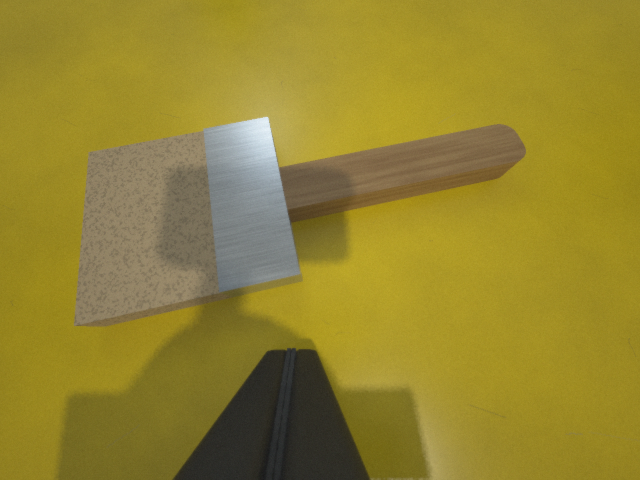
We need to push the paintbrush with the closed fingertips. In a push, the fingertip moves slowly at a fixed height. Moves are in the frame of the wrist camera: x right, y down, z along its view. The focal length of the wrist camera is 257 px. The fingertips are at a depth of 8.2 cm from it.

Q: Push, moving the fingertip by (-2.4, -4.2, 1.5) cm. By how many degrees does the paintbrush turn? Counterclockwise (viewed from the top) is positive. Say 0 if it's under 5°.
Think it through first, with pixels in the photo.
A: The push goes from (292, 357) to (233, 229).
In the photo, it goes mostly up.
The center of mass is at (262, 200).
The push's line passes left of the center of mass.
Pushing up, left of the center of mass, turns it clockwise.
Answer: -16

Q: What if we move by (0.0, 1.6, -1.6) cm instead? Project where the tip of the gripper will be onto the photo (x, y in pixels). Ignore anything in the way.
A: (285, 448)

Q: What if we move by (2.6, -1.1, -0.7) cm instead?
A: (377, 331)
